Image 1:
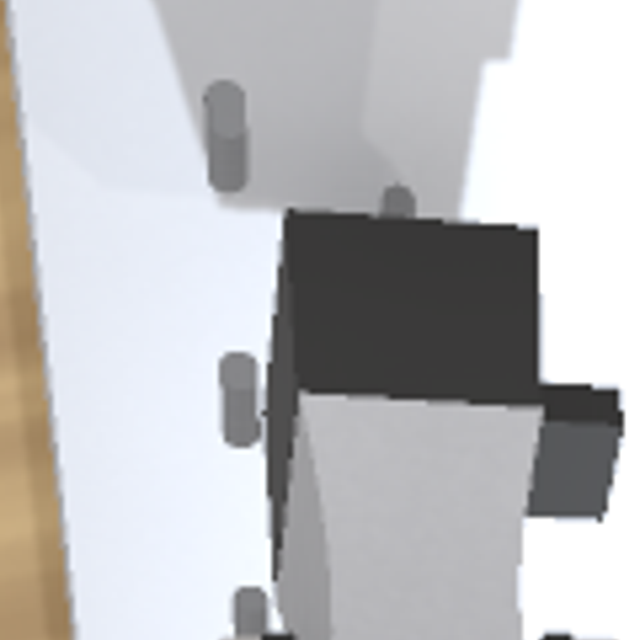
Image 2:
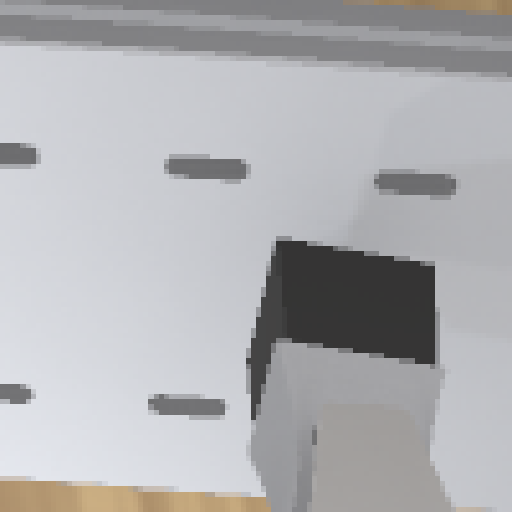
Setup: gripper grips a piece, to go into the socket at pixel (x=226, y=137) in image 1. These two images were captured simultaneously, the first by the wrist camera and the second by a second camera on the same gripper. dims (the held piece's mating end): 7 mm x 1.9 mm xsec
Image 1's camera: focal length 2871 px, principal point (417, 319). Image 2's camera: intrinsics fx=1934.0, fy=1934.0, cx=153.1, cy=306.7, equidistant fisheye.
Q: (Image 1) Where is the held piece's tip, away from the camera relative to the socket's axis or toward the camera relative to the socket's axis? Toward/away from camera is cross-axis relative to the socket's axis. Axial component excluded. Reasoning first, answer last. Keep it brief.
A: Image 1: tip at (392, 228), socket at (226, 137)
Image 2: tip at (335, 264), socket at (415, 183)
Let g be the gap along the axis, d the offset away from image 1's camera, and s the offset to the right in image 1
s ≈ 8.8 mm
In image 1 it looks 4.6 mm out along the axis: 0.58 g + 0.81 d - 0.04 s = 4.6
In image 2 it looks -8.1 mm across the axis (right is positive): -0.96 d - 0.27 s = -8.1
Solving: g = 0.2 mm, d = 6.0 mm
=> away
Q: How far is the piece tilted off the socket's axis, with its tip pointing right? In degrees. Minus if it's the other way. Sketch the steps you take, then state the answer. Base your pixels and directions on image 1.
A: Tip at (392, 228)
20 mm back along its center line: (404, 478)
If it were straight, that would be at (404, 478)
The difference has a component of 0.0 px left
At about 20.62 px/mm, that's 0.0 / 20.62 = 0.0 mm
Its tail end leans asin(0.0 / 20) = 0° that way
=> 0
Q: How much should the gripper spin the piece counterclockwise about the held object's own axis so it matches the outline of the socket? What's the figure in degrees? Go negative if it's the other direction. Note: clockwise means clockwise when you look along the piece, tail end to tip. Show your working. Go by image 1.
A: Across its tip, its midline runs from (378, 227) to (407, 229)
Matched to the socket, that would run from (378, 229) to (407, 228)
So it's rolled about 7° clockwise
=> 7
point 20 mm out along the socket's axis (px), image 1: (219, 384)
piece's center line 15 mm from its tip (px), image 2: (342, 360)
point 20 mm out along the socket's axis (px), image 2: (434, 309)
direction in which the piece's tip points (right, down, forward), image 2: [0.04, -0.54, 0.84]
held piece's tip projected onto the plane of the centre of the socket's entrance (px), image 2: (335, 263)
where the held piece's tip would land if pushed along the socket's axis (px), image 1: (392, 227)
